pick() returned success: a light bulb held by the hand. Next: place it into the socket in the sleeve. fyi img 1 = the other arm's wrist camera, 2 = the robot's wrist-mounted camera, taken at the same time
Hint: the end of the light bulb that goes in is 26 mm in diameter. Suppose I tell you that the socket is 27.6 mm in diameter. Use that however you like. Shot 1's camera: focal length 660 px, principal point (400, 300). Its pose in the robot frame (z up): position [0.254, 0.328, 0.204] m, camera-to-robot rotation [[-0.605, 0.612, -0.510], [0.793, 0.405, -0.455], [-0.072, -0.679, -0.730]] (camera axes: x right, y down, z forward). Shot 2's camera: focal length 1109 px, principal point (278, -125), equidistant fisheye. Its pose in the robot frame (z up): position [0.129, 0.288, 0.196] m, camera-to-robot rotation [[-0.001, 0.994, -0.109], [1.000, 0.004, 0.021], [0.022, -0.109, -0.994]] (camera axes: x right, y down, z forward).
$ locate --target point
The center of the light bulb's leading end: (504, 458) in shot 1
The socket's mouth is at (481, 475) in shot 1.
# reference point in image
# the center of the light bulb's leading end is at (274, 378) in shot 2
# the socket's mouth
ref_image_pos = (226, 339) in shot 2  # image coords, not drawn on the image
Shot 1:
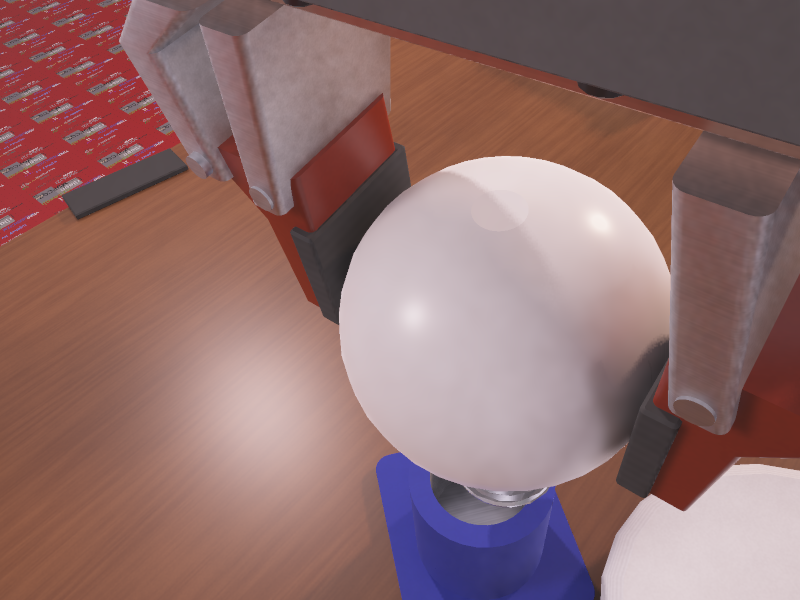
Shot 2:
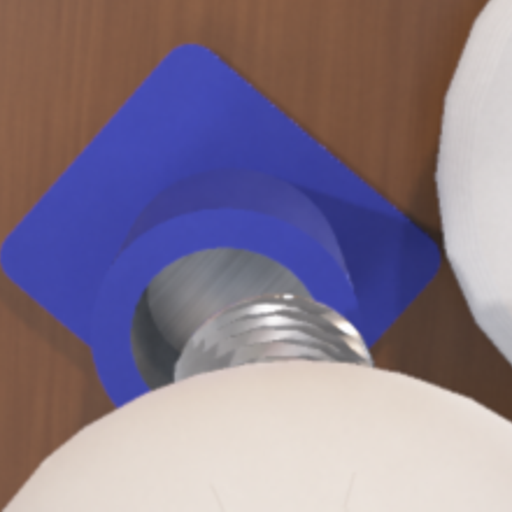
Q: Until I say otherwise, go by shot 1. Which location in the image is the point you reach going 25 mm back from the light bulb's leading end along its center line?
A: (503, 411)

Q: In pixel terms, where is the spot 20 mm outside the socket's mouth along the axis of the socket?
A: (482, 436)

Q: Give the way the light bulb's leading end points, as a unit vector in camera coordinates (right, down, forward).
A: [0.13, 0.59, 0.80]

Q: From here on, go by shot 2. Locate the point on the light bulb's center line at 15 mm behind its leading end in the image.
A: (279, 434)

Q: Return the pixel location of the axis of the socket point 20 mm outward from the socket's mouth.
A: (222, 386)

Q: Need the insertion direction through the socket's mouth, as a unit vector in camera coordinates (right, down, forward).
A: [-0.02, 0.11, 0.99]

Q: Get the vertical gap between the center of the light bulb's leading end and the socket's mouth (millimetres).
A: 16.5 mm

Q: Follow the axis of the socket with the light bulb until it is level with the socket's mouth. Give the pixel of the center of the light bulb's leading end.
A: (272, 340)

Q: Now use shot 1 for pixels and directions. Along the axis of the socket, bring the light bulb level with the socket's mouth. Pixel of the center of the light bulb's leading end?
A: (502, 489)

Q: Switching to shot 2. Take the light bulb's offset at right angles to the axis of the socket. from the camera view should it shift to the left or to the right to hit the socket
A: to the left

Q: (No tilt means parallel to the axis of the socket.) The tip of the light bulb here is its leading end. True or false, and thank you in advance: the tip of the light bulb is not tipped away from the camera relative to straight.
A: True

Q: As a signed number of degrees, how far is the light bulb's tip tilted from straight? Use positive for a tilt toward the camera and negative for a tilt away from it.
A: +7.2°

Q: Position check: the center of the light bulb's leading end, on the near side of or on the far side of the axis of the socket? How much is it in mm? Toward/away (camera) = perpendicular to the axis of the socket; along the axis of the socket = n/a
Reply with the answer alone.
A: Far side, 0.1 mm
